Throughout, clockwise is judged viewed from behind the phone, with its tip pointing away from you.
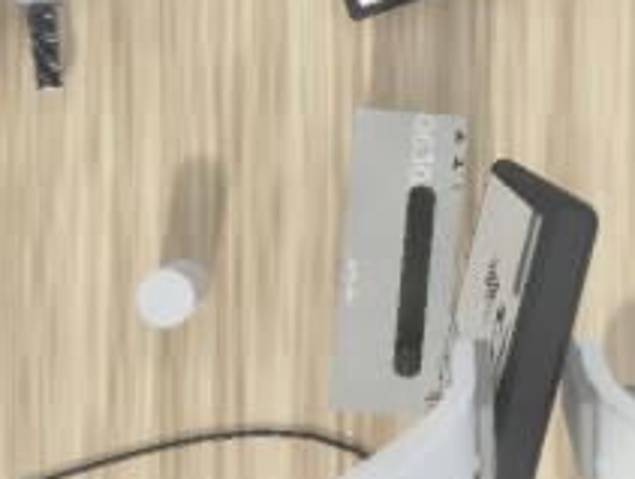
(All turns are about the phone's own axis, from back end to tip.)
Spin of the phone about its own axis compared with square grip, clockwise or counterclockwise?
Clockwise
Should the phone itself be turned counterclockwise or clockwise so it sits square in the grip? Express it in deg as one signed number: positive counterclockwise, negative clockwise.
+15
